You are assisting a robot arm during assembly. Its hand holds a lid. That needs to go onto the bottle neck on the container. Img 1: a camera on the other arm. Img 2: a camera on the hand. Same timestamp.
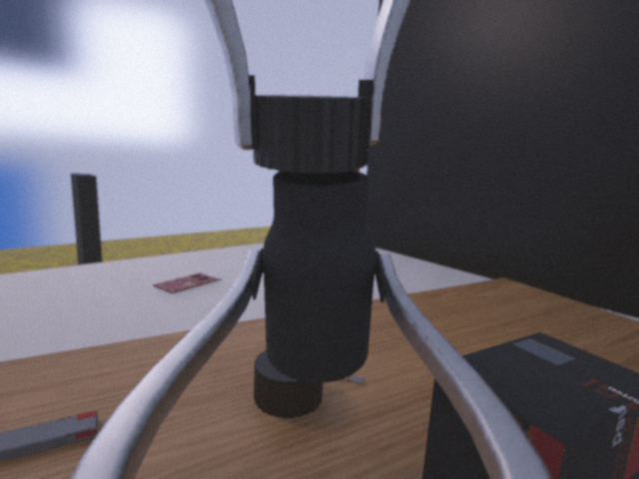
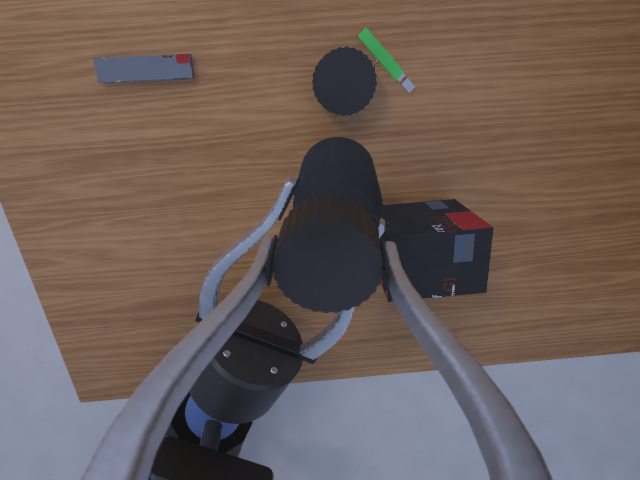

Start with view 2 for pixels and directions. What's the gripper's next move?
Shift the lid 3.9 mm right and 1.5 mm away from the camera. Then slide it straight on.
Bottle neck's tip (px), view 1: (321, 175)
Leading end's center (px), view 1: (310, 161)
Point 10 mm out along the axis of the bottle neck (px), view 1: (321, 148)
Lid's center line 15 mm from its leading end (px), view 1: (311, 120)
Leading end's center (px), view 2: (328, 239)
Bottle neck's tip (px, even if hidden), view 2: (337, 237)
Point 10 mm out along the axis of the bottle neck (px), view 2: (337, 248)
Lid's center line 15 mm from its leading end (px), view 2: (327, 258)
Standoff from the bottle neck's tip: 5.1 mm
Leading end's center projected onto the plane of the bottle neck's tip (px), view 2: (328, 234)
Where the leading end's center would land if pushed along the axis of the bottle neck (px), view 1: (310, 175)
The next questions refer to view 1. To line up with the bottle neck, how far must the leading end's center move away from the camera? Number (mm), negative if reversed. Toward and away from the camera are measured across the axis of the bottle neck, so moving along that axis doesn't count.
0.3
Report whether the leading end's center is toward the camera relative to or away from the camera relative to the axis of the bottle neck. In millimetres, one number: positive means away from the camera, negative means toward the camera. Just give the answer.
-0.3
